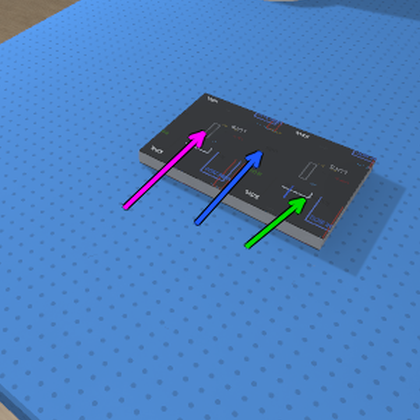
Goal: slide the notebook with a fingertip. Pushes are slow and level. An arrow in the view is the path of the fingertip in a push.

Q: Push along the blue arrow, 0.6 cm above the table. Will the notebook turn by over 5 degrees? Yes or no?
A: No
